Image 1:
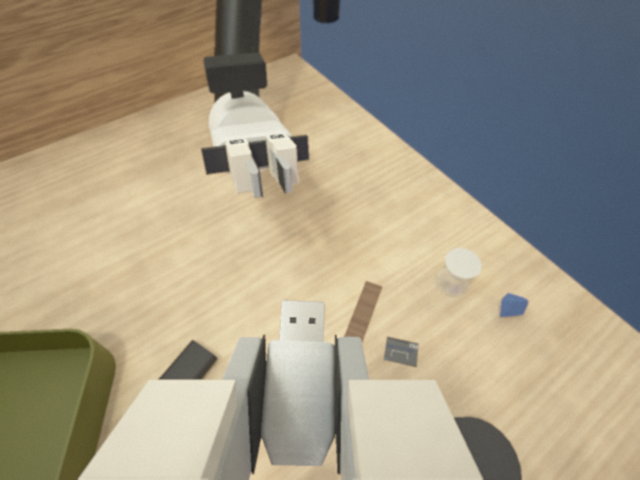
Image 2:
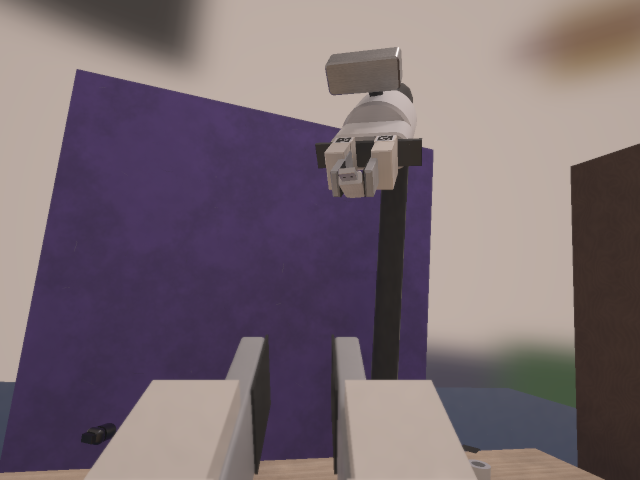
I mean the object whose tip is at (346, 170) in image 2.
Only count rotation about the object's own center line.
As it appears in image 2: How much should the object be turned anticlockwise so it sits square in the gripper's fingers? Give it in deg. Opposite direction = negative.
-5
